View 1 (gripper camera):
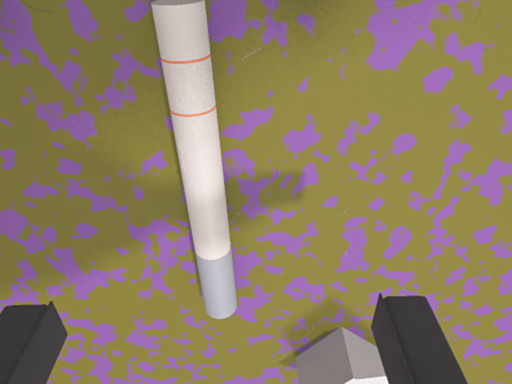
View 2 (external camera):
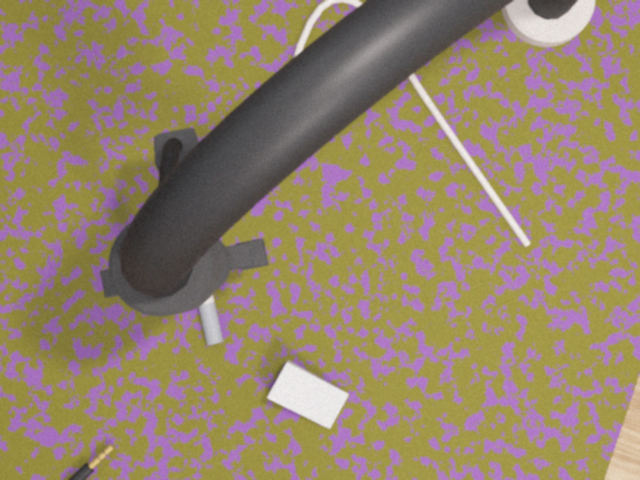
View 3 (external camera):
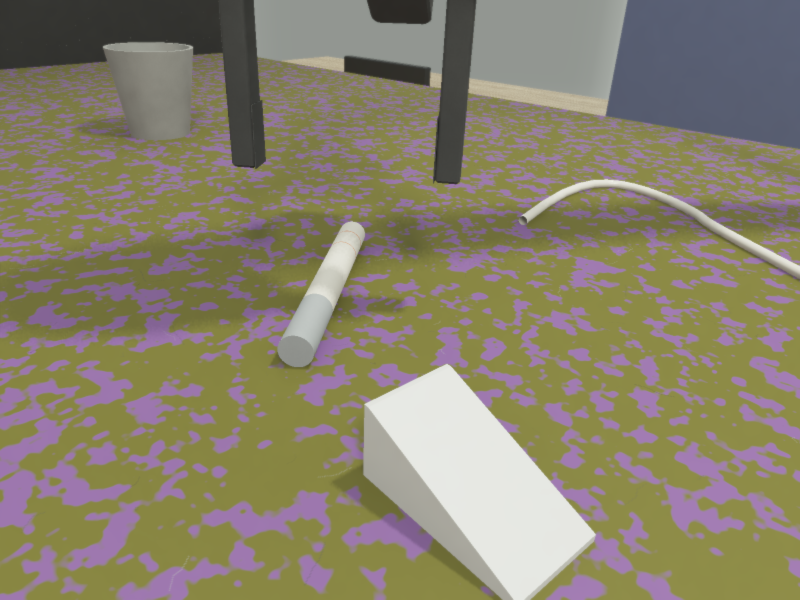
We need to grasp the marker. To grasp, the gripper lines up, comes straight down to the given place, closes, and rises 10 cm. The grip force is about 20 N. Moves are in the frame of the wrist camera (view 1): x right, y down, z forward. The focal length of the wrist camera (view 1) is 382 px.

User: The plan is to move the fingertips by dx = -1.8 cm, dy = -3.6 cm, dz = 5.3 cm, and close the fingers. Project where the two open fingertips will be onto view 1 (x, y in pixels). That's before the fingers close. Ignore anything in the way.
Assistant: (81, 189) and (290, 184)

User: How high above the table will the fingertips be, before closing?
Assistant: 0.5 cm

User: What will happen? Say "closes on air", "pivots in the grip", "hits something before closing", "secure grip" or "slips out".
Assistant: secure grip
